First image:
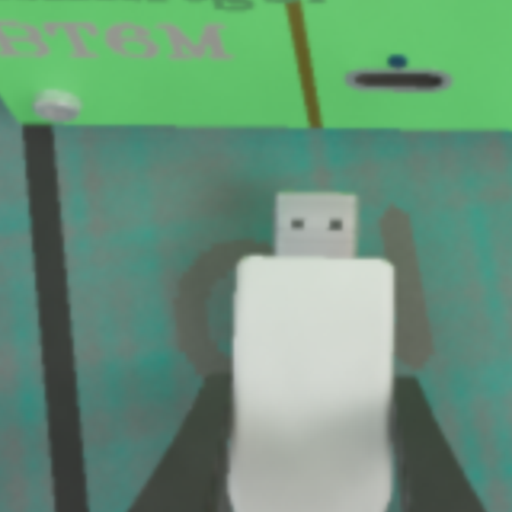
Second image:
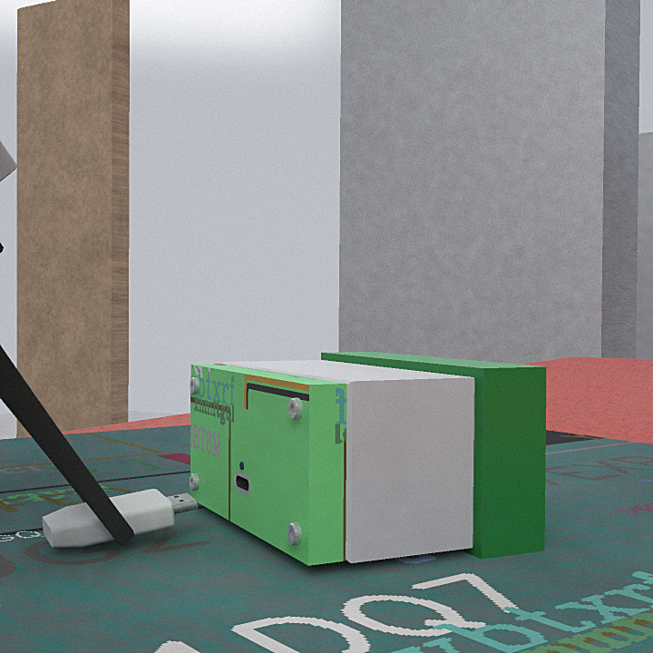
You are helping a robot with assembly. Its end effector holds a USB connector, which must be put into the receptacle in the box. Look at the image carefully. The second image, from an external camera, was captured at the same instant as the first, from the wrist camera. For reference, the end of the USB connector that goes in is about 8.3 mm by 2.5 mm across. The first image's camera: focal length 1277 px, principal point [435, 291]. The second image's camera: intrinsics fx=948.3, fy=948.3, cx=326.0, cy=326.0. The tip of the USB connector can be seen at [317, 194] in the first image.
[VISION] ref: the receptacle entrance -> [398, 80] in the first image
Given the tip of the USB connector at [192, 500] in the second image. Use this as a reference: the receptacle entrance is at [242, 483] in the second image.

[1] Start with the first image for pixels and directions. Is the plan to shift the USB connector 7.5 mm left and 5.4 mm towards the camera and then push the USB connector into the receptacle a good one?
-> No. That move goes the wrong way. Tilt the USB connector's tail end 7° towards the camera, pivoting on its leading end. Turn it 5° counterclockwise, as seen from its tail end. Move the USB connector 7.5 mm right and 5.4 mm towards the camera. Then guide it straight in.
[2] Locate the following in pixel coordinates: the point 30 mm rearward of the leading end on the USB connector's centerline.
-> [310, 504]
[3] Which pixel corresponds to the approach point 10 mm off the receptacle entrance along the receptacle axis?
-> [396, 175]
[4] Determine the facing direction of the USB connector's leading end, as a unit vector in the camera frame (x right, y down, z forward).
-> [0.00, -0.98, 0.19]
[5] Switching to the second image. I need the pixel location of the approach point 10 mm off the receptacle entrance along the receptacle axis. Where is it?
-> [203, 486]
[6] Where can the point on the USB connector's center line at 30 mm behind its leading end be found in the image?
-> [69, 527]
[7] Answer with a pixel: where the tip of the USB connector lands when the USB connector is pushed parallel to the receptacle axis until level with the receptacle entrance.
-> [230, 497]
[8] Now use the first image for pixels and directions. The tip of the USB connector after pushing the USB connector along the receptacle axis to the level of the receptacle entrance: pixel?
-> [321, 101]
